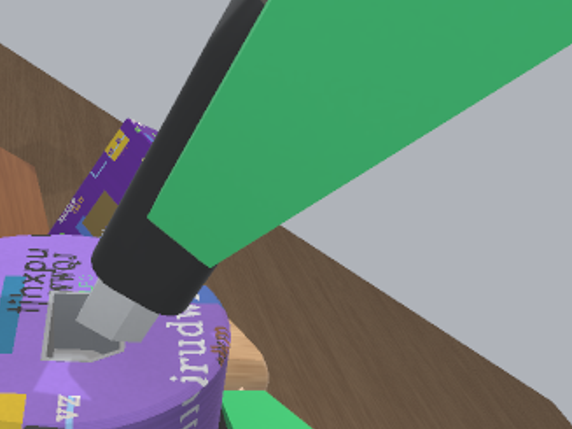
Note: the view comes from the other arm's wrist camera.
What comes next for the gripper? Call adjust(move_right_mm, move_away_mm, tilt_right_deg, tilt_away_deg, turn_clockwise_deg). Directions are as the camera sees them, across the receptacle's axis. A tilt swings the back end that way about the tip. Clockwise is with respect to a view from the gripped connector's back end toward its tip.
adjust(-5.0, 0.2, -21, 14, -15)
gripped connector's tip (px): (122, 302)
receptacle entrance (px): (85, 325)
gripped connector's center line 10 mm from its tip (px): (153, 251)
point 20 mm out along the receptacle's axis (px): (88, 191)
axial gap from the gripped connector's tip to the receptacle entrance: 4.0 mm
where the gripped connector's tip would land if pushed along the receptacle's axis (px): (121, 327)
